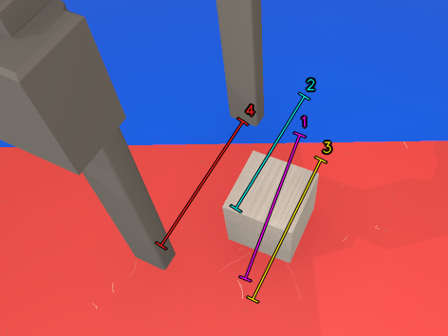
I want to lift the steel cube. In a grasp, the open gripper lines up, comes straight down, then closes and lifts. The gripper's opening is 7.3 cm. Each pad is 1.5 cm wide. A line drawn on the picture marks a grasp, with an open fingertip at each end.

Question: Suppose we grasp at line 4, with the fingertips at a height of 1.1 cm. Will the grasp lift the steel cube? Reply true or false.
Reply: false
